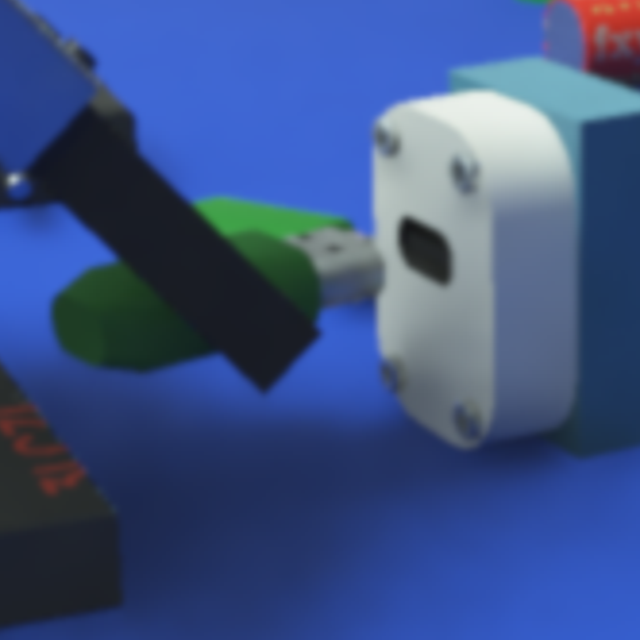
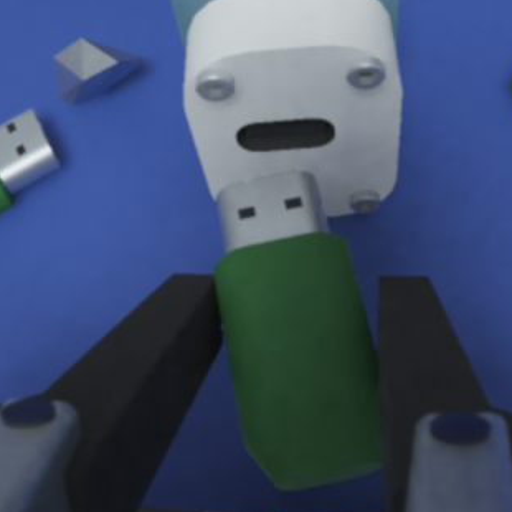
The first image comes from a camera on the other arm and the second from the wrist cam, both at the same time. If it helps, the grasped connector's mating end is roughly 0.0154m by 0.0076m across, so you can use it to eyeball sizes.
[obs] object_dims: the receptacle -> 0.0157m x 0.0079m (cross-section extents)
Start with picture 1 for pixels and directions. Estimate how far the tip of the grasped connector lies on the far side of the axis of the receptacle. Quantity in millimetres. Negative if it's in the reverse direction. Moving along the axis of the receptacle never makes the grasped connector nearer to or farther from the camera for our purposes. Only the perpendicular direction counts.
+3.4
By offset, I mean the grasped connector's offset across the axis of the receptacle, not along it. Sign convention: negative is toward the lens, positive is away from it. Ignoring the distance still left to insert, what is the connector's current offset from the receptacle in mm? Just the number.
3.4
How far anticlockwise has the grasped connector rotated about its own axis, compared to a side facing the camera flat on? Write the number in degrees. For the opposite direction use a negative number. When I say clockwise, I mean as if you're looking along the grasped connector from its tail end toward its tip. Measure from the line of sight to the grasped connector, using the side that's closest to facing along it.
-22
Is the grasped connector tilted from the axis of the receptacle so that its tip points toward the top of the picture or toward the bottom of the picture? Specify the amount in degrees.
3° up
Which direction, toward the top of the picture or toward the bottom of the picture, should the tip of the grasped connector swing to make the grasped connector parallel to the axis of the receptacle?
Down
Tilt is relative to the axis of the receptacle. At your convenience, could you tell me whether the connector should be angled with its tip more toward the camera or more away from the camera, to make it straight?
Toward
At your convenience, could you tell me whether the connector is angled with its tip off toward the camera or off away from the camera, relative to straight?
Away
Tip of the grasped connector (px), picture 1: [353, 261]
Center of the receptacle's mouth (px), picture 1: [424, 250]
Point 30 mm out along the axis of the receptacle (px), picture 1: [227, 287]
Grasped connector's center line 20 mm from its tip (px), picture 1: [232, 291]
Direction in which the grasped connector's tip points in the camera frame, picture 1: [0.85, -0.19, 0.50]
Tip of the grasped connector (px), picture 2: [266, 190]
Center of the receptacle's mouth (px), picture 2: [285, 135]
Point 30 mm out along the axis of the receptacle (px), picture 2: [294, 312]
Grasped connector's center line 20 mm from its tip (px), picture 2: [291, 309]
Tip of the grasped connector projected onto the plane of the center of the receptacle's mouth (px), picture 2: [265, 140]
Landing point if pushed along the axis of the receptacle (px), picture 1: [413, 250]
